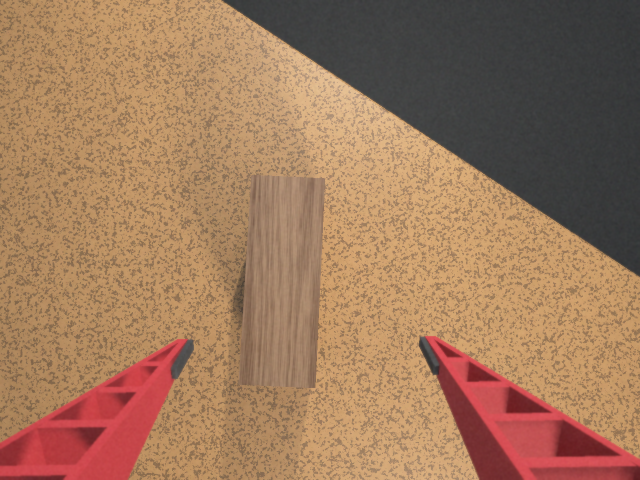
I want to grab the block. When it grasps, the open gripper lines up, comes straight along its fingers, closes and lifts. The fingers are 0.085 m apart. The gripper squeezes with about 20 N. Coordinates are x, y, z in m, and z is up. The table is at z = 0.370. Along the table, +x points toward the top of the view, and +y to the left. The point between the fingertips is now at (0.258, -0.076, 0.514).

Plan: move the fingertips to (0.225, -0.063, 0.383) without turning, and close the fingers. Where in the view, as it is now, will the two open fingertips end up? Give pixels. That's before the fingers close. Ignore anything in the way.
(234, 355) and (353, 353)

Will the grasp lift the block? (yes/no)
yes

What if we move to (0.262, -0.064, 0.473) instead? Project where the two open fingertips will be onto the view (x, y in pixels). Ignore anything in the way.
(197, 318) and (372, 316)

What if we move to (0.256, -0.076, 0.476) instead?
(219, 332) and (398, 330)
